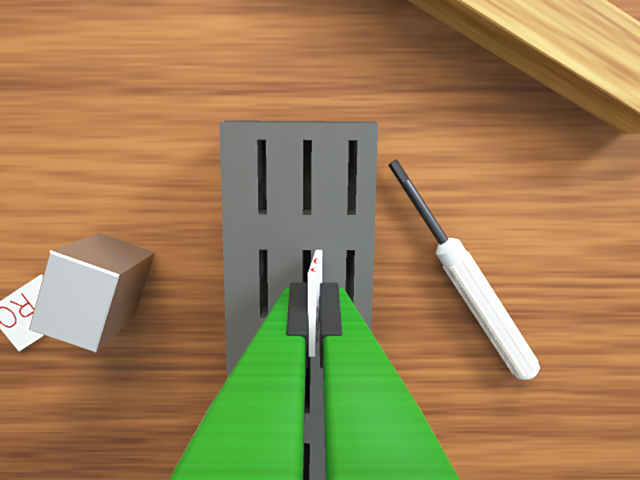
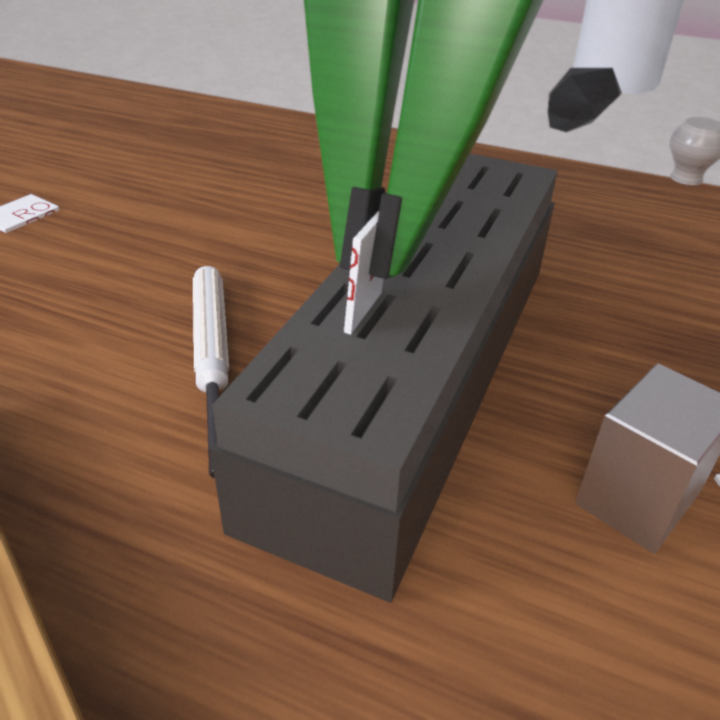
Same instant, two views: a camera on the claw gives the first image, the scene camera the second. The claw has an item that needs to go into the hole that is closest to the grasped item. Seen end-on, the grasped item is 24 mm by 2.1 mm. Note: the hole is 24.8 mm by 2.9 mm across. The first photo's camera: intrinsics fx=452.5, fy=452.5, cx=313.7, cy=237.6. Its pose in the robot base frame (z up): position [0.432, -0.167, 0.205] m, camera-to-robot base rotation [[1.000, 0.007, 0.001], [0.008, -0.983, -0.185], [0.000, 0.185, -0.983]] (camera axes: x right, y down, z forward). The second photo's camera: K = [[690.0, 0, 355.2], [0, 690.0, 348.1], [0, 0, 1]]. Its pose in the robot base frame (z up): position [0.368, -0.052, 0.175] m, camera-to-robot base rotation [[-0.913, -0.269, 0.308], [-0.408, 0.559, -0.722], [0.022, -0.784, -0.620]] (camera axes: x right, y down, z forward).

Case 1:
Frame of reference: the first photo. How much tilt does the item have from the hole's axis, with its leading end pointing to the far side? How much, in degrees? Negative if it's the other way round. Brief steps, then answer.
If it were straight, the item would be seen about 16° from end-on
It's seen about 17° from end-on
Its tail end leans 17 - 16 = 1° to the far side, so its leading end points to the near side
So: -1
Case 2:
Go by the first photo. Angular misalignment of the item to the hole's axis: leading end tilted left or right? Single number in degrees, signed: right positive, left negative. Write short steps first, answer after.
Leading end at [319, 284]
30 mm back along its center line: [312, 314]
If it were straight, that would be at [320, 314]
The difference has a component of 7.7 px left
At about 3.54 px/mm, that's 7.7 / 3.54 = 2.2 mm
Its tail end leans asin(2.2 / 30) = 4° that way, so its leading end points right
So: 4
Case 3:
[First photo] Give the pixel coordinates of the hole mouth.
[306, 284]
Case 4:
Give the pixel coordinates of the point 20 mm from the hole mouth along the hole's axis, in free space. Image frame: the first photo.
[305, 303]
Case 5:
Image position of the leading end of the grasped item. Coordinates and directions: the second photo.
[363, 312]
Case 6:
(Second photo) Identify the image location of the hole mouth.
[376, 315]
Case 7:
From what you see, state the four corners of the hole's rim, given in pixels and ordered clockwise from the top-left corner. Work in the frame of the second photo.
[387, 294], [396, 296], [364, 339], [355, 337]
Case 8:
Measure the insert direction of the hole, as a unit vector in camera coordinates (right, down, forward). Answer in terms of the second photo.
[-0.02, 0.78, 0.62]
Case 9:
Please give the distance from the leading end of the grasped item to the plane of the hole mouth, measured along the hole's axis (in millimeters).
0.2
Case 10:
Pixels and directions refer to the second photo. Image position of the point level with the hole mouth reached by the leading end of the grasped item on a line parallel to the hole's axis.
[363, 312]
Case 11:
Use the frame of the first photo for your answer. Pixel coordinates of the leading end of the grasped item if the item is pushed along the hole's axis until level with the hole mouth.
[319, 283]
